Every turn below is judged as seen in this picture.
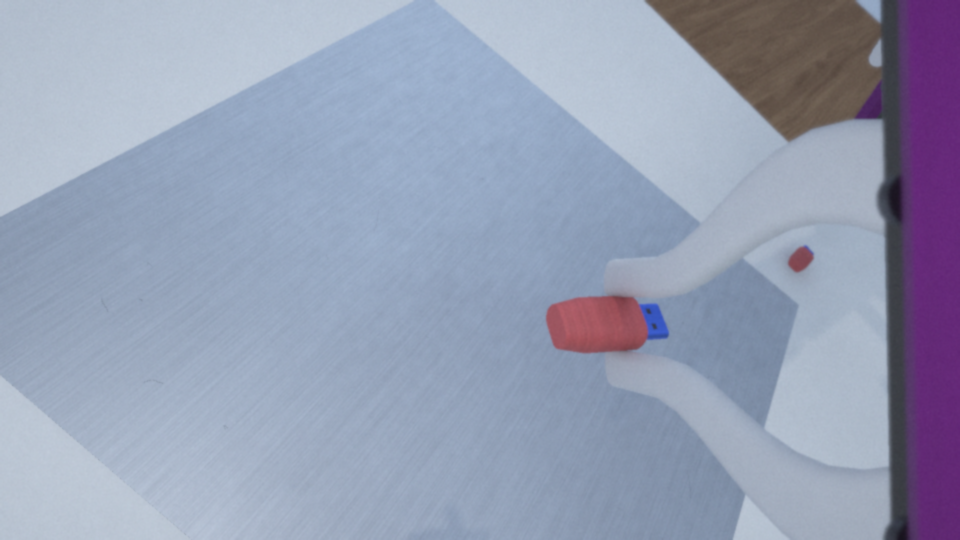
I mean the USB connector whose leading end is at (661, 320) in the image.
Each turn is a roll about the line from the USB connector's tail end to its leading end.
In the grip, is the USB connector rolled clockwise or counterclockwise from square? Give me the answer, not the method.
counterclockwise

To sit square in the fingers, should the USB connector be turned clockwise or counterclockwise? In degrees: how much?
31° clockwise
